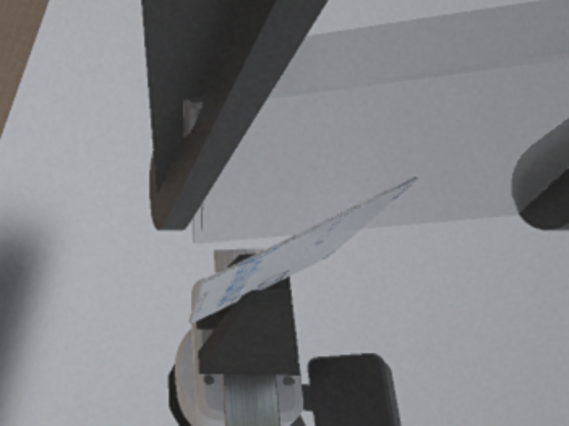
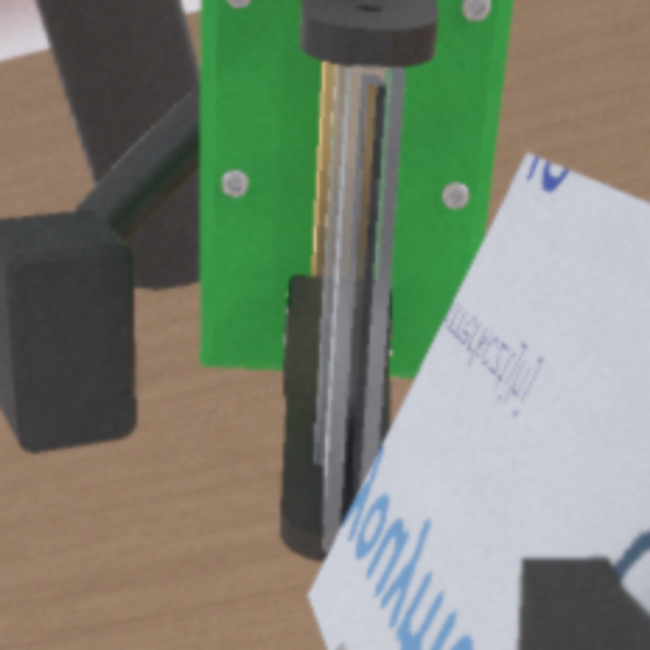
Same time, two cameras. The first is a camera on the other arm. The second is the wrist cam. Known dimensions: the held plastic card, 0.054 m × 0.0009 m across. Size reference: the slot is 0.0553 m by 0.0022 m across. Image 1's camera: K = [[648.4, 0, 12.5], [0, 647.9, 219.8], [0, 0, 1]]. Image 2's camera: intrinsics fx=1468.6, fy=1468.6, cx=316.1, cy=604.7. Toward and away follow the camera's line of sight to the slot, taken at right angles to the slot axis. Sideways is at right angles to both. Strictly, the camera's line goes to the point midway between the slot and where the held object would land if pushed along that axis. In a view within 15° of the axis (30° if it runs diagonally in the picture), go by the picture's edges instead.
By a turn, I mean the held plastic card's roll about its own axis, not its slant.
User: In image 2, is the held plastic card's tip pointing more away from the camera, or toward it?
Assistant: away
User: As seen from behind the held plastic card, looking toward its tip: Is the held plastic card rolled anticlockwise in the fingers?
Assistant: no
